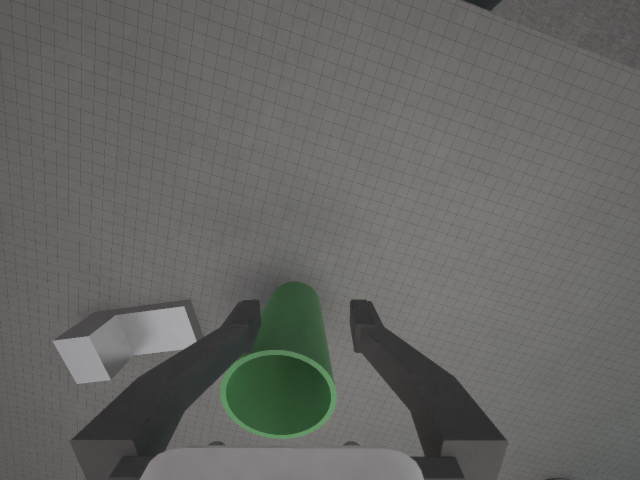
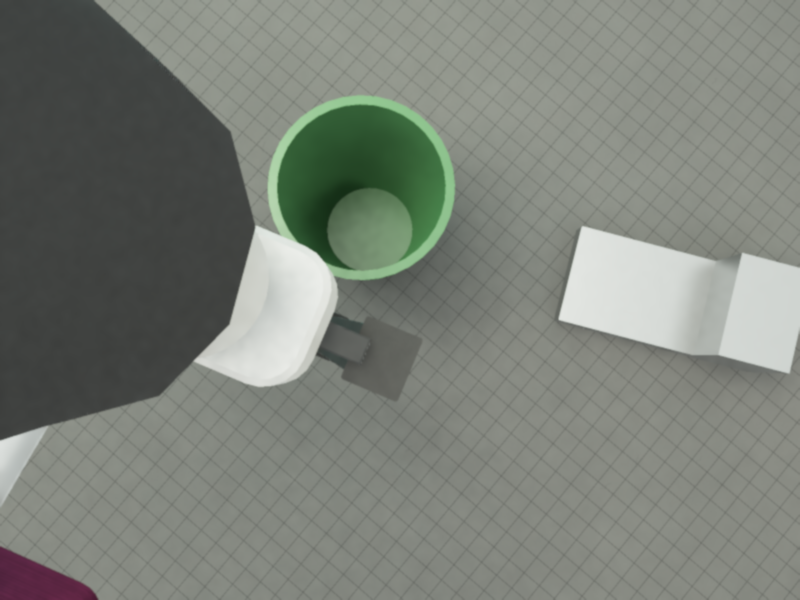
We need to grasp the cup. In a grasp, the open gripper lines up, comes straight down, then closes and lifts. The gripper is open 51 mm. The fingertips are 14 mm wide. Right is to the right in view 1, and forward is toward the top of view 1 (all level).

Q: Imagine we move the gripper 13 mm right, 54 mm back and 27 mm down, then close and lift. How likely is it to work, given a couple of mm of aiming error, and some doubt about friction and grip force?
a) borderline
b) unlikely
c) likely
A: c

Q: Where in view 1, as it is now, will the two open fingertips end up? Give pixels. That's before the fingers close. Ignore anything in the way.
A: (292, 354) and (361, 354)
